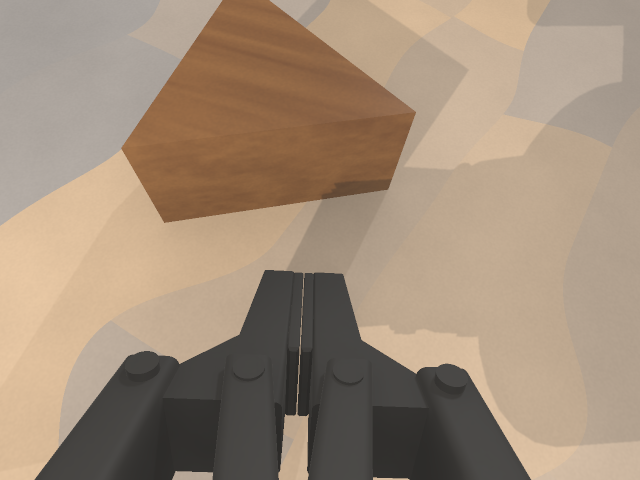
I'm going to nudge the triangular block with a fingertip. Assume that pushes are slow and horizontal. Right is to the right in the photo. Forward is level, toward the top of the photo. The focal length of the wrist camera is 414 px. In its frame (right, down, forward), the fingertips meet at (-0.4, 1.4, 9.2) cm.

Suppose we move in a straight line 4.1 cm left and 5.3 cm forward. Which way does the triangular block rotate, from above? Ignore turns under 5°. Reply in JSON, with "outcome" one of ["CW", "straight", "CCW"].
{"outcome": "CW"}
